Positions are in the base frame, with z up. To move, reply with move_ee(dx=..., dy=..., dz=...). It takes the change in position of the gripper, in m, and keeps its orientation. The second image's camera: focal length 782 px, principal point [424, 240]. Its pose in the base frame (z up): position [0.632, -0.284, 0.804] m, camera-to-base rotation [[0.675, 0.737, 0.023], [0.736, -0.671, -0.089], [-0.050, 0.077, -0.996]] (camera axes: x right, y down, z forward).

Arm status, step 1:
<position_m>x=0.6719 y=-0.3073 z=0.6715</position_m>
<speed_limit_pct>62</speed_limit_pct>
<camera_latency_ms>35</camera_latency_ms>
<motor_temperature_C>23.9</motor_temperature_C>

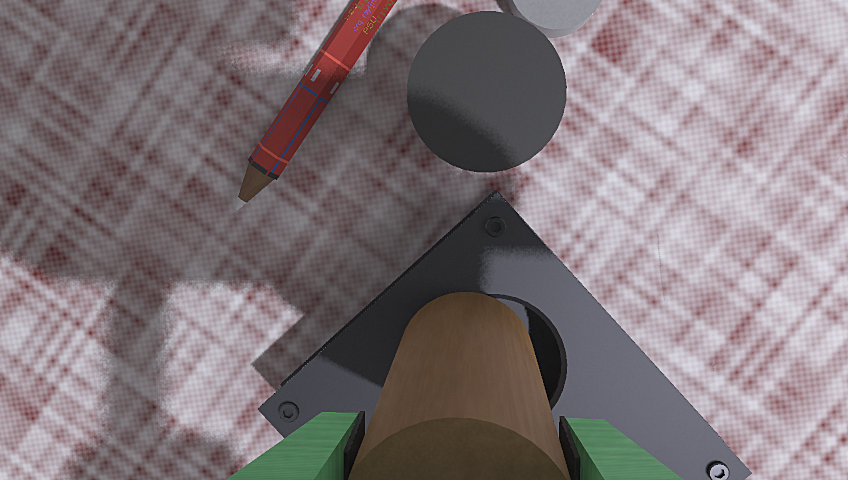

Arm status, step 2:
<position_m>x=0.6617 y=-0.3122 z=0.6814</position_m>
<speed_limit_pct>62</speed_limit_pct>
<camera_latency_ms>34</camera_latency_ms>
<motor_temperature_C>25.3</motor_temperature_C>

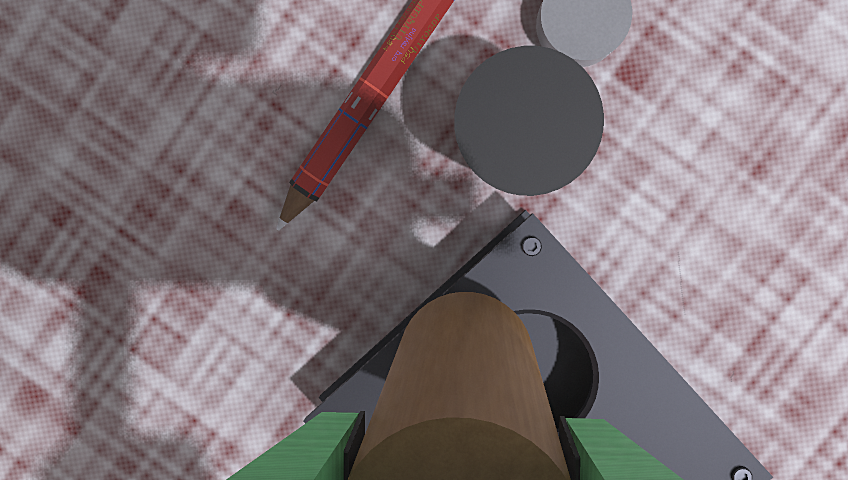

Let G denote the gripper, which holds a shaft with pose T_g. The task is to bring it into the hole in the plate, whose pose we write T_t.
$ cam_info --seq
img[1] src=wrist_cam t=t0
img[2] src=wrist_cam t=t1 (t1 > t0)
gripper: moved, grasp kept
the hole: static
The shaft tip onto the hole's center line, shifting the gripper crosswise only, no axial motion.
move_ee(dx=0.0158, dy=0.0065, dz=0.0000)
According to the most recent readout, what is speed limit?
62%
